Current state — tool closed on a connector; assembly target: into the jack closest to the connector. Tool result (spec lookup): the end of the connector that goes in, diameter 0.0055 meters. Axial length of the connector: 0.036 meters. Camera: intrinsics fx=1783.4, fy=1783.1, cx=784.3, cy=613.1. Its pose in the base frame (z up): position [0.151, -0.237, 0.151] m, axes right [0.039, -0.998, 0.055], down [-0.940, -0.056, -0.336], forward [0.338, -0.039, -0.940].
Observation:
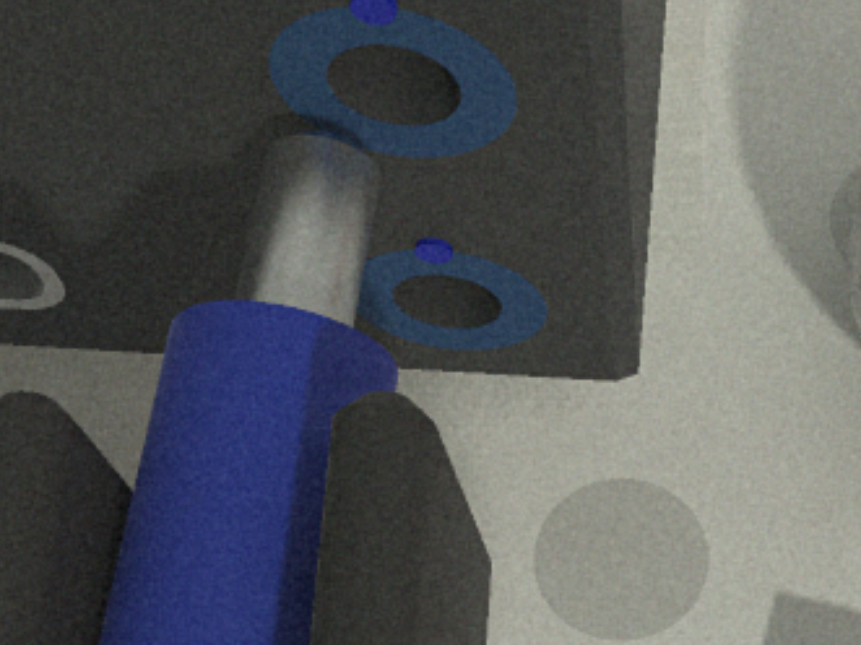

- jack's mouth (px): (394, 85)
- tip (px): (326, 152)
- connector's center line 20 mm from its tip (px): (249, 534)
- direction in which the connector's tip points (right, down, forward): [0.09, -0.94, 0.32]
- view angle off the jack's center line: 55 degrees
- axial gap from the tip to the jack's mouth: 1.4 mm
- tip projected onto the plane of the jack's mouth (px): (330, 129)
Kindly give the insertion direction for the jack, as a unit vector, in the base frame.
[1.00, 0.00, 0.00]
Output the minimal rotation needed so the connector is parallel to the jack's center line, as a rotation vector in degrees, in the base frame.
[0, 1, 3]
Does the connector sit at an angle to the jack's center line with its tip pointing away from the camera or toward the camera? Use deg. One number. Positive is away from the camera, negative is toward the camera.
-2
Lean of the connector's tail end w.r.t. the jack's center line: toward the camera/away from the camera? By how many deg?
away, 2 degrees
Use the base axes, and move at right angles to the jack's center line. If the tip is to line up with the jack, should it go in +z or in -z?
+z
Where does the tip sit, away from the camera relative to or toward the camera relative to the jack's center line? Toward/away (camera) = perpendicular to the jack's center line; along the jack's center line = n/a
away
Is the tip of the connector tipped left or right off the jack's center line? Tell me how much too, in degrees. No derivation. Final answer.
right, 3 degrees
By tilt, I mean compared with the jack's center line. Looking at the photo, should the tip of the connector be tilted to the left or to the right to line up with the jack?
To the left.
